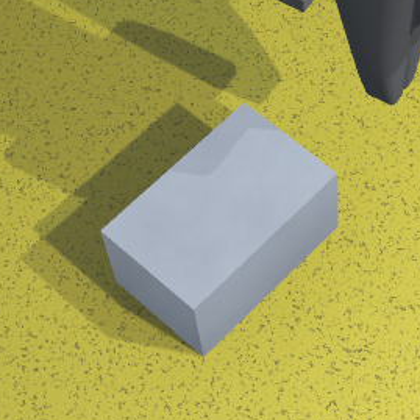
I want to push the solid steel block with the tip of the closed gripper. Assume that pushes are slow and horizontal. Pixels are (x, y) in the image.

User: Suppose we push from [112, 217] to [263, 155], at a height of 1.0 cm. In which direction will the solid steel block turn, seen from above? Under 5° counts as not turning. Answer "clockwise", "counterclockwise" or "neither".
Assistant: clockwise
